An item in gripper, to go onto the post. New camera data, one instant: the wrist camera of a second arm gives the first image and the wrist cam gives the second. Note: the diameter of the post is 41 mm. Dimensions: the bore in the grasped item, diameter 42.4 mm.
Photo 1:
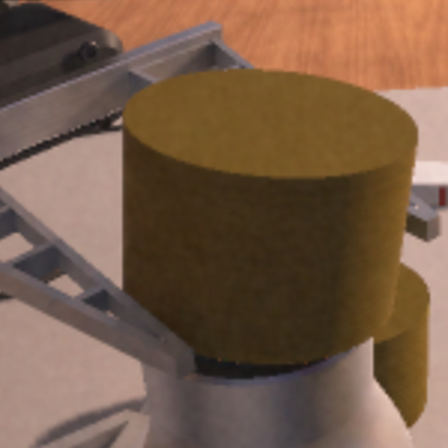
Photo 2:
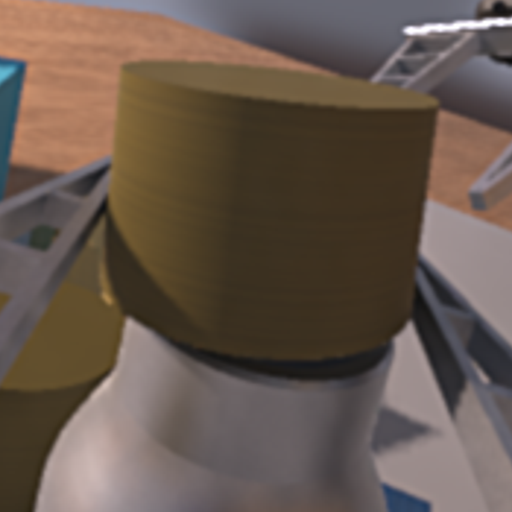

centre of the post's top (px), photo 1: (253, 310)
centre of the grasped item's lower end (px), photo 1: (258, 287)
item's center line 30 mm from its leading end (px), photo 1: (270, 124)
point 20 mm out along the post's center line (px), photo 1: (243, 206)
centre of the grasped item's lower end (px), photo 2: (256, 284)
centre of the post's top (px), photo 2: (266, 302)
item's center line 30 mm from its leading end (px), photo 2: (278, 90)
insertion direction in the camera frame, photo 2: [-0.22, 0.96, 0.16]
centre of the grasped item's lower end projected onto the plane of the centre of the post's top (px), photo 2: (251, 303)
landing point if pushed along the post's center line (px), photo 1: (259, 302)
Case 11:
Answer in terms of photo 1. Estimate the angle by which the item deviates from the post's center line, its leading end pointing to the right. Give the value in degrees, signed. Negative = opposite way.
-8
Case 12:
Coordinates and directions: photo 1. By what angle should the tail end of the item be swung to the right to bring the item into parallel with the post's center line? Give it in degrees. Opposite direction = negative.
-8
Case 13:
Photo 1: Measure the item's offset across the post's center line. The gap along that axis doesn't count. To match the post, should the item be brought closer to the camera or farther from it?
Closer
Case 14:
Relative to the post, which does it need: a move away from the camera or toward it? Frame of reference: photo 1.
toward
